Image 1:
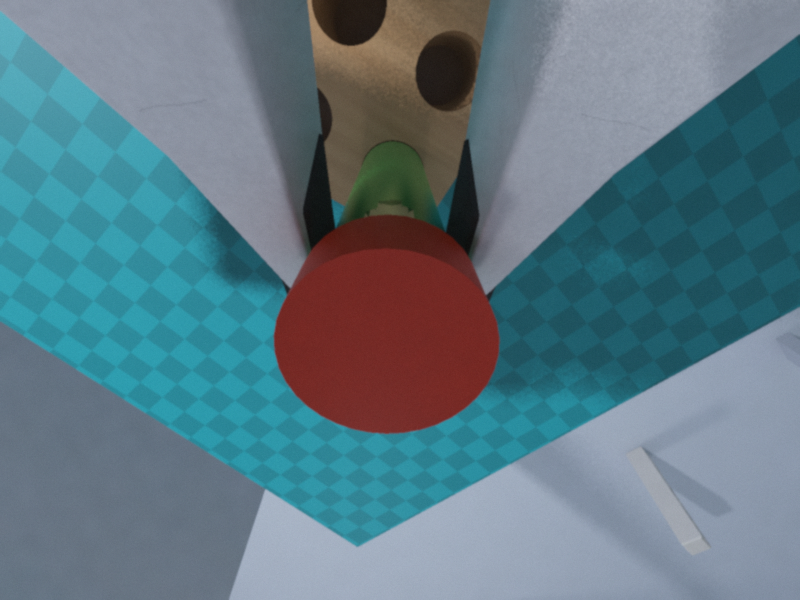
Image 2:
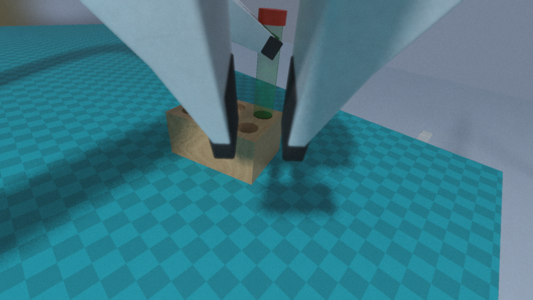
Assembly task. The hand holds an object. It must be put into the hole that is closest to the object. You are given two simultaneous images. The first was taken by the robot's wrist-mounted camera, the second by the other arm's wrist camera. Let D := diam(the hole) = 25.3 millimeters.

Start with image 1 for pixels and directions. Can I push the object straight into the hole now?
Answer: Yes. It's lined up and straight, so push it straight in.
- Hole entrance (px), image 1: [392, 173]
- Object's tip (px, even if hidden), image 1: [392, 173]
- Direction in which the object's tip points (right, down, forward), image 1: [0.01, -0.47, 0.88]
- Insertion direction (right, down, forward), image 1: [0.02, -0.46, 0.89]
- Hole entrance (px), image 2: [262, 114]
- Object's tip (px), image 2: [262, 114]
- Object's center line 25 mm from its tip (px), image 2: [264, 96]
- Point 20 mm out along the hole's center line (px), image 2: [264, 100]
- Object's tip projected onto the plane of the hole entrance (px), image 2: [262, 114]
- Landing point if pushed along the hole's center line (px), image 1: [392, 173]

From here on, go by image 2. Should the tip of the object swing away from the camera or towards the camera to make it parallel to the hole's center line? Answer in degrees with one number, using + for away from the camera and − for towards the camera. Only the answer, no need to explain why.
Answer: 0.3
